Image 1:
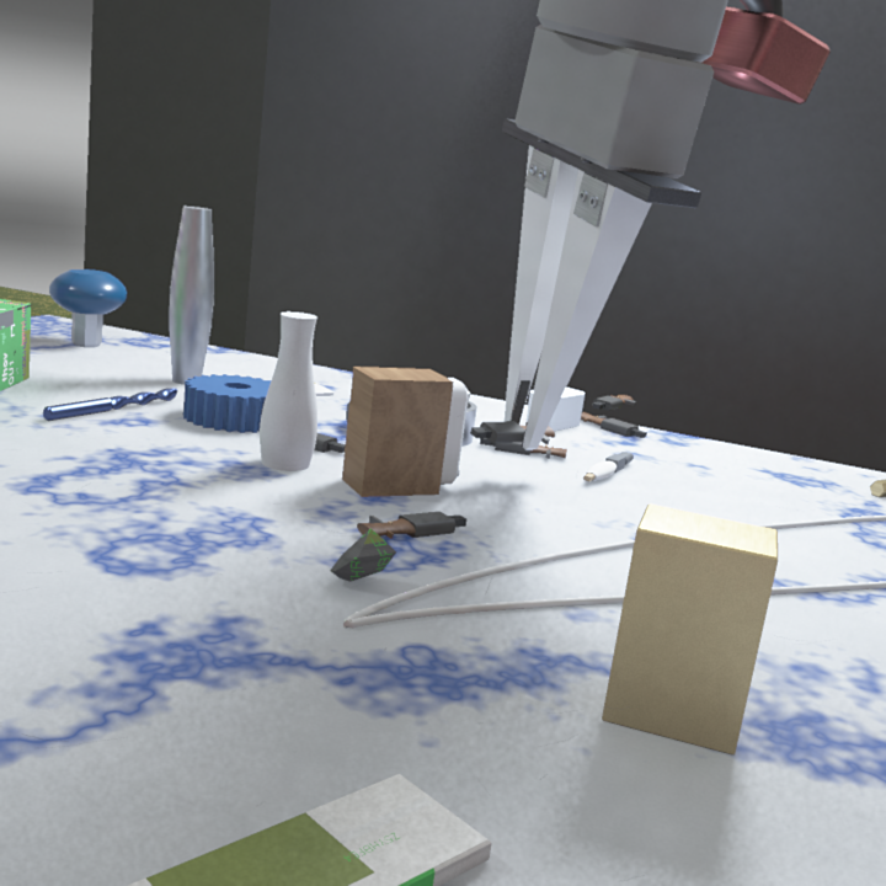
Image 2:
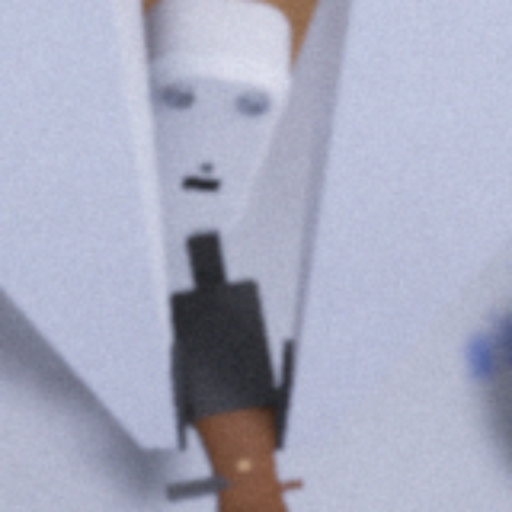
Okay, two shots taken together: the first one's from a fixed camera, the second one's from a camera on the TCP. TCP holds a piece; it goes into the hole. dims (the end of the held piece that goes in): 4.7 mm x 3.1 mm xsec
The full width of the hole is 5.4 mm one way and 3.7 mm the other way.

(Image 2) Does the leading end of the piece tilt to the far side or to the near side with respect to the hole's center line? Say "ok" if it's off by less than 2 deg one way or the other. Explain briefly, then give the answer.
If it were straight, the piece would be seen about 61° from end-on
It's seen about 65° from end-on
Its back end leans 65 - 61 = 4° to the far side, so its leading end points to the near side
Answer: Near side

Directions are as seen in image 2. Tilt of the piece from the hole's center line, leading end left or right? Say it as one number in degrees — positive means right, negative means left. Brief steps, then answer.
Leading end at [202, 238]
30 mm back along its center line: [239, 445]
If it were straight, that would be at [199, 444]
The difference has a component of 40.0 px right
At about 7.5 px/mm, that's 40.0 / 7.5 = 5.3 mm
Its back end leans asin(5.3 / 30) = 10° that way, so its leading end points left
Answer: -10

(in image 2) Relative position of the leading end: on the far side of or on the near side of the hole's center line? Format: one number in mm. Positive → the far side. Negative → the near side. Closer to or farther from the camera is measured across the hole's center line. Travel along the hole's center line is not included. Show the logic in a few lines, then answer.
Image 2: leading end at [202, 238], hole at [201, 184]
Image 1: leading end at [473, 432], hole at [452, 438]
Let g be the gap along the axis, d the offset away from image 2's camera, and s the offset to the right in image 2
s ≈ 0.2 mm
In image 2 it looks 7.0 mm out along the axis: 0.86 g + 0.51 d = 7.0
In image 1 it looks -2.6 mm across the axis (down is positive): 0.9 d - 0.43 s = -2.6
Solving: g = 9.8 mm, d = -2.8 mm
Answer: -2.8
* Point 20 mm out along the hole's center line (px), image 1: [492, 438]
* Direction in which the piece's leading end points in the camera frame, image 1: [-0.79, 0.03, -0.61]
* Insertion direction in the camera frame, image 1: [-0.89, 0.00, -0.45]
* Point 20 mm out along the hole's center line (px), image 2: [199, 315]
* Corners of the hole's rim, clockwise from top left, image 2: [184, 175], [222, 179], [217, 193], [180, 189]
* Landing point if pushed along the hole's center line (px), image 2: [202, 173]
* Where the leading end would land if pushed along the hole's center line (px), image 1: [453, 432]
